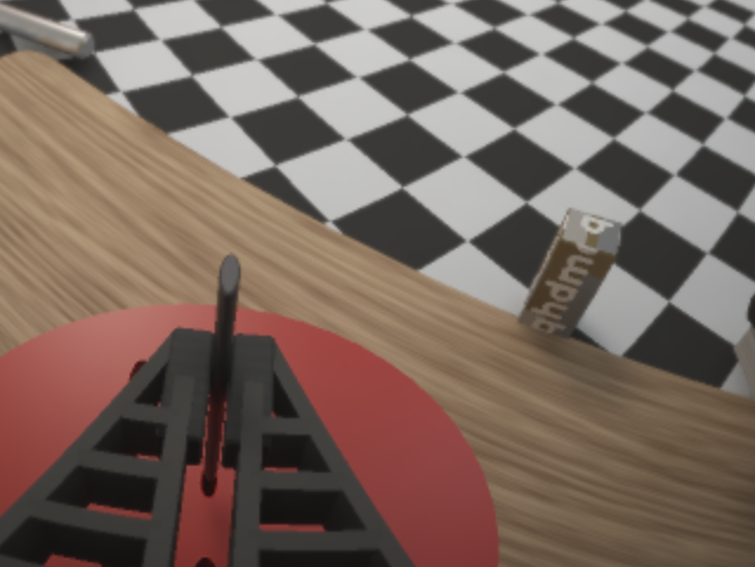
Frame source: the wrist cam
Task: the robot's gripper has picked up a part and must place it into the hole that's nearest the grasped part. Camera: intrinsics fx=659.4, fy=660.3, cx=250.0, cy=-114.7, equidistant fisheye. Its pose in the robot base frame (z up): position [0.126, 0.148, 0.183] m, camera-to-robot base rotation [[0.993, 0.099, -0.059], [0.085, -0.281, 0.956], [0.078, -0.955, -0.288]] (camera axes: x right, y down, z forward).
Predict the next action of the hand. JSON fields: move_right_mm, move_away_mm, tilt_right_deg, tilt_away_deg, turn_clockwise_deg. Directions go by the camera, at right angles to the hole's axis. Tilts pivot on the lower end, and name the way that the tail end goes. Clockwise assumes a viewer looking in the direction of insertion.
{"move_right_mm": 0.0, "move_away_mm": 0.1, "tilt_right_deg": 0, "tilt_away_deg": -1, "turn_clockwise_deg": -2}
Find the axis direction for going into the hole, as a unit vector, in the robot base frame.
[0.00, 0.00, -1.00]
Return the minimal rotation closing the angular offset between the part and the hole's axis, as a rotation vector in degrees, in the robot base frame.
[1, 0, 0]
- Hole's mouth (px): [209, 481]
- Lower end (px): [211, 465]
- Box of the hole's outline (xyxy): [201, 466, 216, 496]
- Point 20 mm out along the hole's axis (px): [212, 447]
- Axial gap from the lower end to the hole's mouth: 10 mm
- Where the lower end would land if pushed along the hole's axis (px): [209, 481]
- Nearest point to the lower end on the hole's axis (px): [211, 465]
